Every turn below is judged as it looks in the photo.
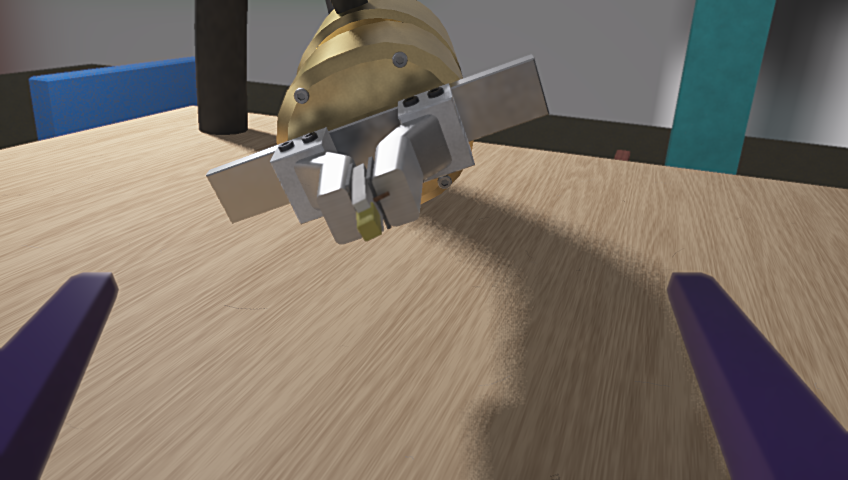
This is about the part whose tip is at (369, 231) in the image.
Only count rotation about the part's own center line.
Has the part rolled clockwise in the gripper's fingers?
no

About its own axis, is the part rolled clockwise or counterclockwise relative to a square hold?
counterclockwise
